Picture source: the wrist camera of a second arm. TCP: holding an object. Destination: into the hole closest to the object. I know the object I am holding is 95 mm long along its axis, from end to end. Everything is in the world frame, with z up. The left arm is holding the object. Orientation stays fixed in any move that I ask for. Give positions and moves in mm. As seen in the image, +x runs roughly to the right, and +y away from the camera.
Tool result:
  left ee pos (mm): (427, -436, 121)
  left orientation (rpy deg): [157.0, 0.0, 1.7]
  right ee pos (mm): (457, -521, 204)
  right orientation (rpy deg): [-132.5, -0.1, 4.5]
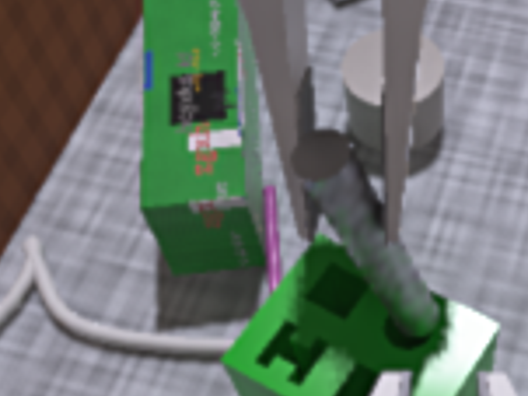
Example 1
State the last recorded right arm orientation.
[-132.5, -0.1, 4.5]
